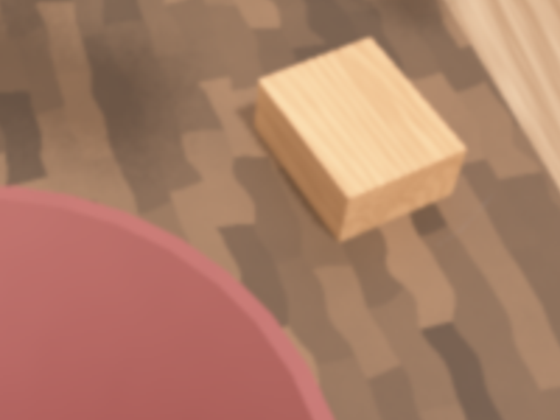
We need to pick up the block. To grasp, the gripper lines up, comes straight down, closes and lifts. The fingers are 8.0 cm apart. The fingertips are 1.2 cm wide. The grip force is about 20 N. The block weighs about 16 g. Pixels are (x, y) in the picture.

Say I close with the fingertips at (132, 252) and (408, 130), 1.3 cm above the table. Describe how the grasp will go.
A finger hits the block on the way in.
